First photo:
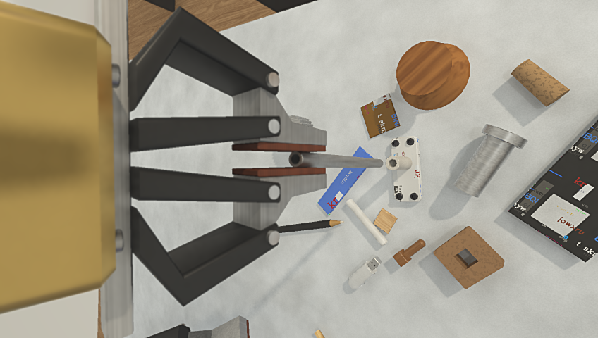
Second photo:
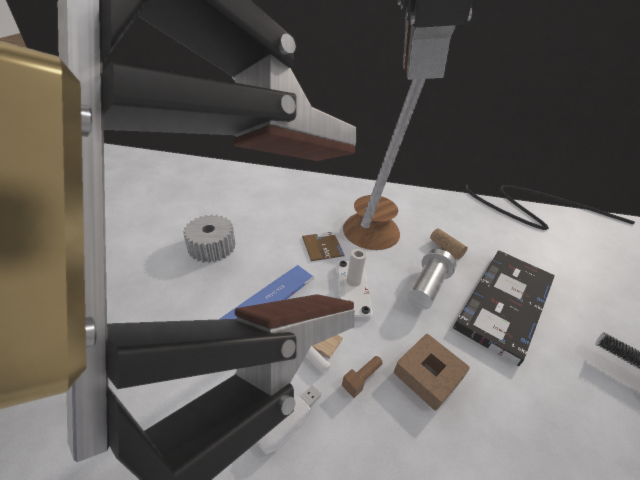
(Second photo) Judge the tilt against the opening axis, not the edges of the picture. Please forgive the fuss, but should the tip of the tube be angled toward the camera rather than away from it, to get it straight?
No
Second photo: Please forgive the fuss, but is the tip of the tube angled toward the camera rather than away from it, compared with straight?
Yes
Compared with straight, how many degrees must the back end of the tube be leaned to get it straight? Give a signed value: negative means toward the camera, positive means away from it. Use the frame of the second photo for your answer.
-2°
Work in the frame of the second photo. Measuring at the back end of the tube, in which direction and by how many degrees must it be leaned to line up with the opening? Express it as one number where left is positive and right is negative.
+8°
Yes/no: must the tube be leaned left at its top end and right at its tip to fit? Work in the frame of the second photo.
yes
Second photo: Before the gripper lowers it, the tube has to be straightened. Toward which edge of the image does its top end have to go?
Left
